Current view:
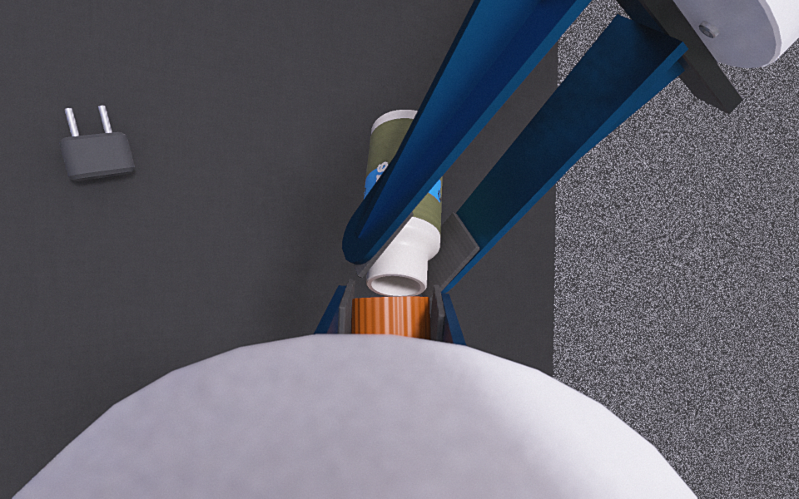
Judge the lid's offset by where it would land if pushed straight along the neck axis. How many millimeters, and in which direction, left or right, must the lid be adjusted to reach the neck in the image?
2 mm, right

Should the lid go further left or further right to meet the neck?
right

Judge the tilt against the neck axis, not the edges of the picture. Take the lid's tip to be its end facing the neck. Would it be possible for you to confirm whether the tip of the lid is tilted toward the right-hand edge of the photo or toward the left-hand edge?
It is tilted toward the left-hand edge.

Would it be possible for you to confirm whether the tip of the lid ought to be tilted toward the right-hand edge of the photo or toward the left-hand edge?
It ought to be tilted toward the right-hand edge.

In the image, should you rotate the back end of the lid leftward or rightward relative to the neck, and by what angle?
Leftward, 6°

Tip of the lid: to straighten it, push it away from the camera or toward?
Away

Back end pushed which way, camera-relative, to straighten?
Toward the camera.

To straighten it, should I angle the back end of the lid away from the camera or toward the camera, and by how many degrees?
Toward the camera, 20 degrees
